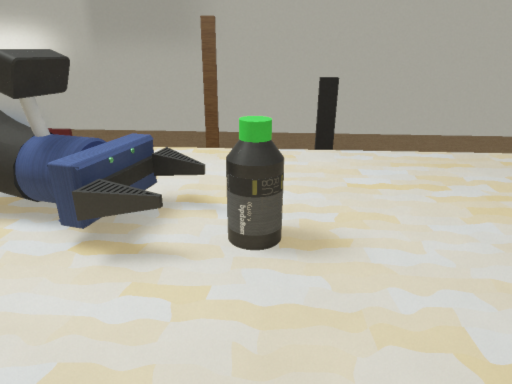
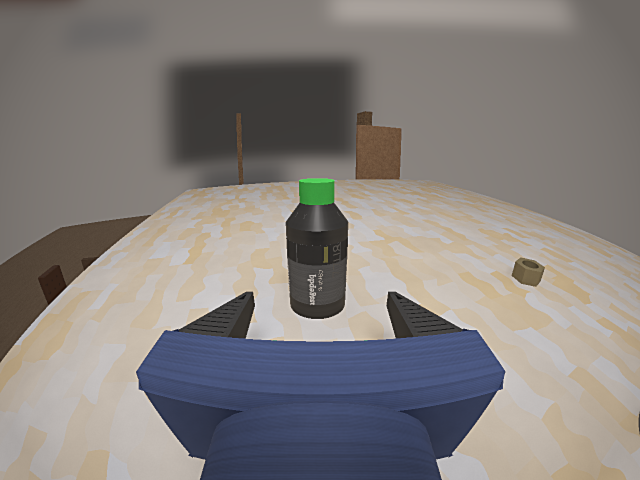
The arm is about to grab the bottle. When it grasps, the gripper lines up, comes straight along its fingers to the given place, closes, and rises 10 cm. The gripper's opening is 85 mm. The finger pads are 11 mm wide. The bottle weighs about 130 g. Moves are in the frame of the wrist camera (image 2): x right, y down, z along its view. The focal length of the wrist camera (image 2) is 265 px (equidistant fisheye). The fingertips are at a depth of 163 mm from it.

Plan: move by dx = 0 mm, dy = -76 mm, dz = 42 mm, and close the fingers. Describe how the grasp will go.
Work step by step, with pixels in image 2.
Open fingertips: [267, 191] and [374, 191]
Their height above the table: 104 mm
Way in: clear.
The fingers overlap it by 12 mm from their tips.
Width at the pads: 26 mm
Once gripped, the pads press on it about 10° from head-on.
Weight: about 130 g
Center of mass: [317, 256]
The pads can hold that.
Answer: It's held firmly, and lifts cleanly.
